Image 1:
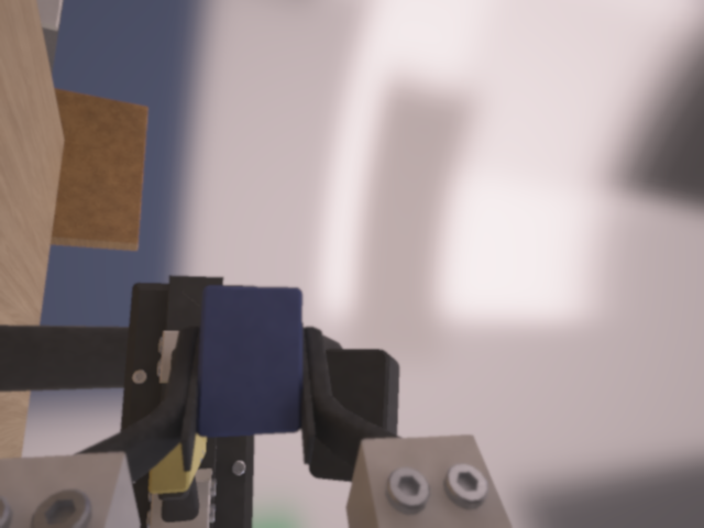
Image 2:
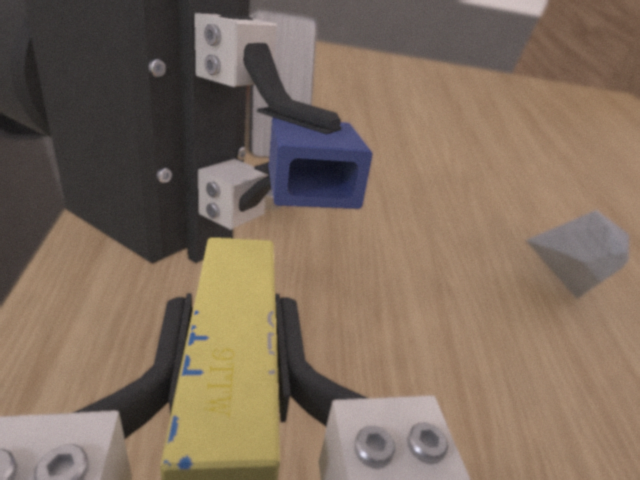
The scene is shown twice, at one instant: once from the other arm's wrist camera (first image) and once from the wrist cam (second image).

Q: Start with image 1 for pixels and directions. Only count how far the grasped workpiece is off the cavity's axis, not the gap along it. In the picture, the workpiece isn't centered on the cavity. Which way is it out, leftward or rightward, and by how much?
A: Leftward, 17 mm
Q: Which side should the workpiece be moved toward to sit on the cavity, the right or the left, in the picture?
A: right
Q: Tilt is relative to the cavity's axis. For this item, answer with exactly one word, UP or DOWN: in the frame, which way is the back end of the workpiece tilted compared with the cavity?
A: DOWN
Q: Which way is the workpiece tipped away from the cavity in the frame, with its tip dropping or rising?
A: rising
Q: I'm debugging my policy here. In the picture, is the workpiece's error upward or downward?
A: Downward
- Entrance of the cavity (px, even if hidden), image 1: (251, 359)
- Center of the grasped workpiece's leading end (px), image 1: (170, 454)
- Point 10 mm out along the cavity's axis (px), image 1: (251, 359)
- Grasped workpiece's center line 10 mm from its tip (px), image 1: (176, 448)
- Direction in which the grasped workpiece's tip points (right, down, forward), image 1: [0.23, -0.25, -0.94]
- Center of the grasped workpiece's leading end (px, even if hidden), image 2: (240, 252)
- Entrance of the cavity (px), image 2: (322, 179)
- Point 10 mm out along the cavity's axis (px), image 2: (329, 195)
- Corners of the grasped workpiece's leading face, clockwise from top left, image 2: (210, 238), (271, 241), (269, 264), (210, 262)
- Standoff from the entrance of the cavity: 9 mm
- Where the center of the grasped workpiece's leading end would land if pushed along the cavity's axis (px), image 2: (240, 233)
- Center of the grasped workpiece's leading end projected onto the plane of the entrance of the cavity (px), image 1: (163, 462)
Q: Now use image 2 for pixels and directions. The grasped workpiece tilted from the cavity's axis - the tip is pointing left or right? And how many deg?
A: 3° right
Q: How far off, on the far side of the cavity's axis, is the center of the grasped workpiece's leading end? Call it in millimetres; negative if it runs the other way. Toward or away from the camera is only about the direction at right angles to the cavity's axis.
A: 12
